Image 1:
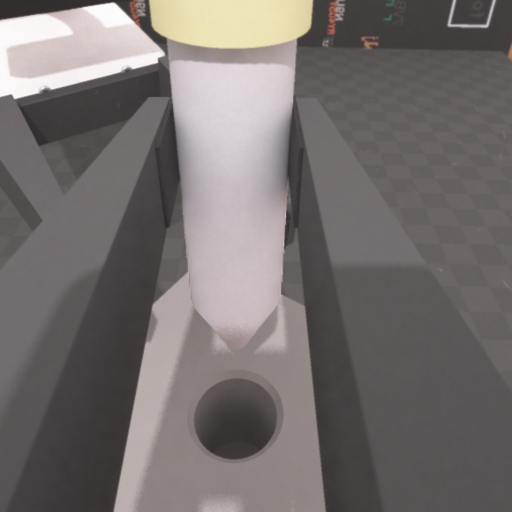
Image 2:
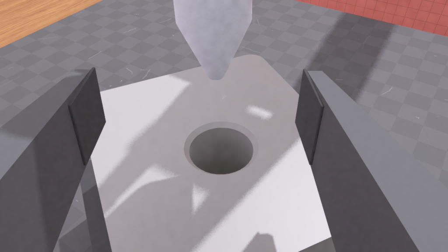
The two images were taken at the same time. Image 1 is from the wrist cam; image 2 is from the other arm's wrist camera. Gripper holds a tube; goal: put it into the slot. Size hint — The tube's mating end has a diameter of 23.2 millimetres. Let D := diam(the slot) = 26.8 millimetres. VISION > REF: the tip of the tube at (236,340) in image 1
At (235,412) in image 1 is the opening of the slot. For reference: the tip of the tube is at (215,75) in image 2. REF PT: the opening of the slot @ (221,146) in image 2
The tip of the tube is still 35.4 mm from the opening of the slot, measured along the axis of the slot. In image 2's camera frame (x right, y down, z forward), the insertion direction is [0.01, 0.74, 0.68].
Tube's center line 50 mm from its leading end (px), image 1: (234,198)
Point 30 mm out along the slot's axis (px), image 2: (219,87)
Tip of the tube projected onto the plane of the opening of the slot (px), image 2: (218,146)
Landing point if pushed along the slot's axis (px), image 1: (238,410)
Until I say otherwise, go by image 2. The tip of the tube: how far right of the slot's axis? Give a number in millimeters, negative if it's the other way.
-1.0
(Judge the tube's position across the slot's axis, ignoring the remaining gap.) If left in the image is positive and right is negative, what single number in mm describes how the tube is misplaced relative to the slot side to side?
+1.0 mm
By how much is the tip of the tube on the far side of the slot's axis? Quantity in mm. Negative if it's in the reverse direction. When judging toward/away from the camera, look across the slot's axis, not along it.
-0.2
